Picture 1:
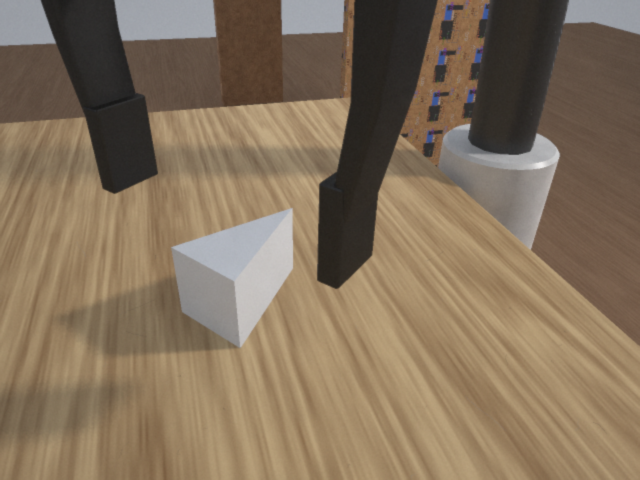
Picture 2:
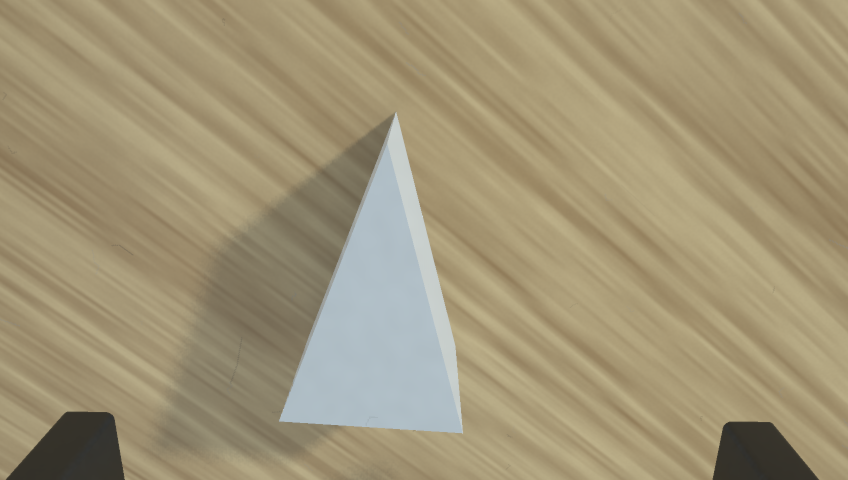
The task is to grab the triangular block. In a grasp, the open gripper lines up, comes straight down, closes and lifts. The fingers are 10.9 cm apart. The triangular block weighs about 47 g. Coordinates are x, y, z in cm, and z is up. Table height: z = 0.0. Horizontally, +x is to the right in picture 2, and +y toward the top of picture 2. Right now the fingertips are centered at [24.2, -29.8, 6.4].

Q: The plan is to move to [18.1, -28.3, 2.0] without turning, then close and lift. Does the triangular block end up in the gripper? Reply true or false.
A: false

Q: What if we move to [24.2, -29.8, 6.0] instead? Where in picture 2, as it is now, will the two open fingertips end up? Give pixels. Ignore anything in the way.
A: [133, 457] and [702, 465]

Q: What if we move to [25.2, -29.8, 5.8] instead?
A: [188, 450] and [749, 458]

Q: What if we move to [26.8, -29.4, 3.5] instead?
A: [291, 372] and [775, 379]

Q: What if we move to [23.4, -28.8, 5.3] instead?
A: [100, 394] and [656, 403]
